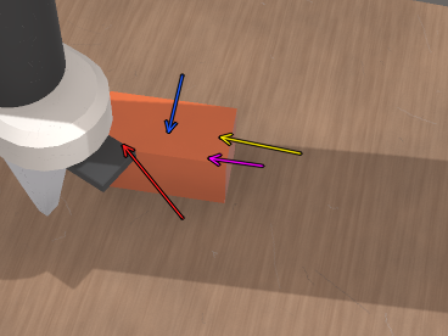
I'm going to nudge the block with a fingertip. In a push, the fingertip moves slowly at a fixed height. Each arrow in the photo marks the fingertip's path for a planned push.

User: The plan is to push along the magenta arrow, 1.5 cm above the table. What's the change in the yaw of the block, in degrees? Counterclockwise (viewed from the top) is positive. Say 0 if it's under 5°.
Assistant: 0
